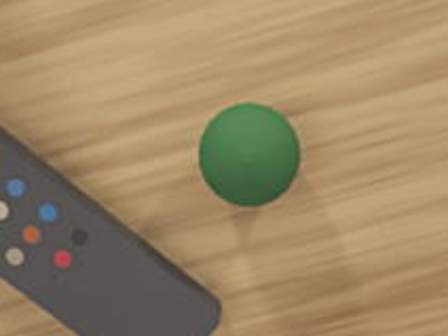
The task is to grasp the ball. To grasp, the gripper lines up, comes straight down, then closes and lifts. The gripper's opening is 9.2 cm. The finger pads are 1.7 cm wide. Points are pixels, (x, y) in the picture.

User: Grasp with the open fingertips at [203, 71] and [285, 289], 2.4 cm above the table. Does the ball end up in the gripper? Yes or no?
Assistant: Yes
